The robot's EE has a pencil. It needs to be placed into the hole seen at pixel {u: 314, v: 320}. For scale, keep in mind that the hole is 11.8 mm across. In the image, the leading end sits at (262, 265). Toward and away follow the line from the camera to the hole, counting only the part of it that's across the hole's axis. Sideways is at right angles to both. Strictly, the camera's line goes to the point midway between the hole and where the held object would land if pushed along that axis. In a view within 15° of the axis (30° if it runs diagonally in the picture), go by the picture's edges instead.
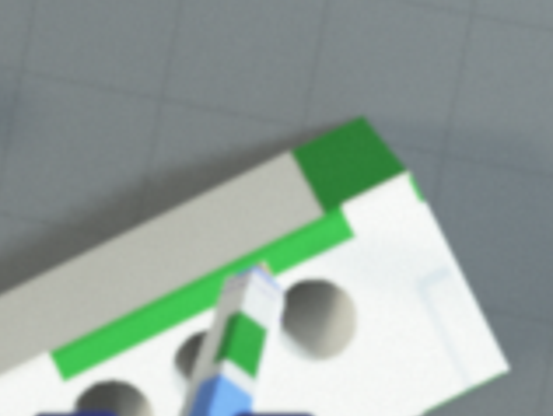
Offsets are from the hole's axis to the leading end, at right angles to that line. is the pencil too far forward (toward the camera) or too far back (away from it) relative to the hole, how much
too far forward, 12.7 mm
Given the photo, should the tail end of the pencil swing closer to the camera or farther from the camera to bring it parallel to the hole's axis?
farther
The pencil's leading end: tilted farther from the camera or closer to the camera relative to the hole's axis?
farther
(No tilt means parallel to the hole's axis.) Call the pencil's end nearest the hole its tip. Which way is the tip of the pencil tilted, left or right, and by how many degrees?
Right, 12 degrees
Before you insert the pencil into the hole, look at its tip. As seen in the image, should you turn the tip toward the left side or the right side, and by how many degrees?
The left side, 12 degrees
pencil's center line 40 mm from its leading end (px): (225, 393)
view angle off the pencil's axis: 20°
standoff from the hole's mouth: 8.0 mm
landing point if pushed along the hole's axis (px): (255, 245)
